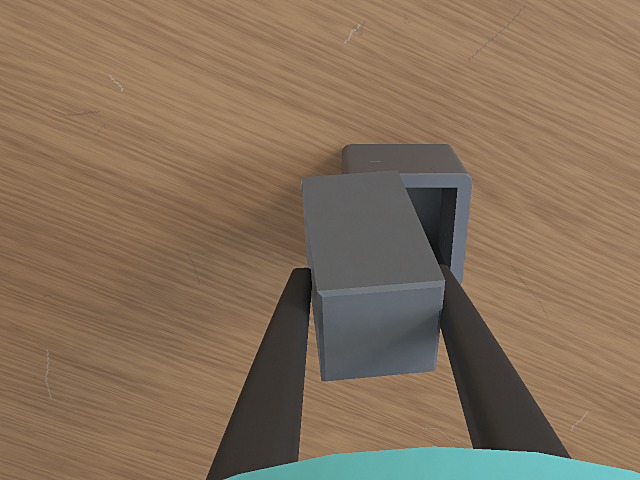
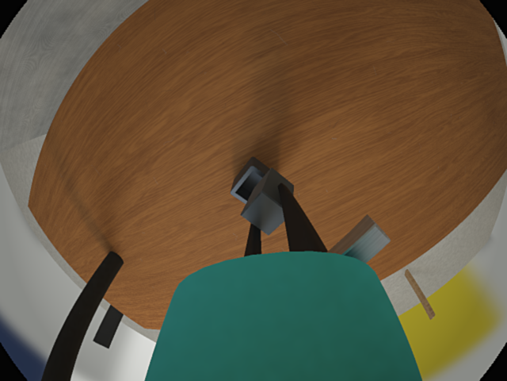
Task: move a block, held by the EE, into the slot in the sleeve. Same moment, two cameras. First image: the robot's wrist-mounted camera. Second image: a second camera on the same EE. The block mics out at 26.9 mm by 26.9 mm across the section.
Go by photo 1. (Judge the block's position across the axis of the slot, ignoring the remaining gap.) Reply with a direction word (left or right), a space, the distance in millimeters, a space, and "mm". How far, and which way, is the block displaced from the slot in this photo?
left 15 mm
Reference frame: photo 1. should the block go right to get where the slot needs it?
yes
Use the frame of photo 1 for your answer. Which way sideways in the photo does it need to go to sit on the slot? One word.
right
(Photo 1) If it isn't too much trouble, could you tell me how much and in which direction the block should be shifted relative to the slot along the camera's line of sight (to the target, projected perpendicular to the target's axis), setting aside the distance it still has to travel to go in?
12 mm away from the camera
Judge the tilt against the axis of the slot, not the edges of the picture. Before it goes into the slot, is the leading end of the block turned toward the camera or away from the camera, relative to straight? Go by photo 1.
toward
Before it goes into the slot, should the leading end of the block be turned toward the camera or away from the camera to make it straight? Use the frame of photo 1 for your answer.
away
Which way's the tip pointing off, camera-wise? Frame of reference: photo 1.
Toward the camera.
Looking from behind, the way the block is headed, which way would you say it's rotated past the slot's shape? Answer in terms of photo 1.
Counterclockwise.
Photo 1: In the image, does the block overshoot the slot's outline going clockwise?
No.
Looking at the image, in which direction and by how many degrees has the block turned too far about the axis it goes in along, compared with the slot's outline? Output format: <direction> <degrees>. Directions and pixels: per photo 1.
counterclockwise 2
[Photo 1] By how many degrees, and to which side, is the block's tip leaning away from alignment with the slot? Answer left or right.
5 degrees, left
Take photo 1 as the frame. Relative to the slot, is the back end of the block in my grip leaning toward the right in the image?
Yes
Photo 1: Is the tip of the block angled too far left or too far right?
Too far left
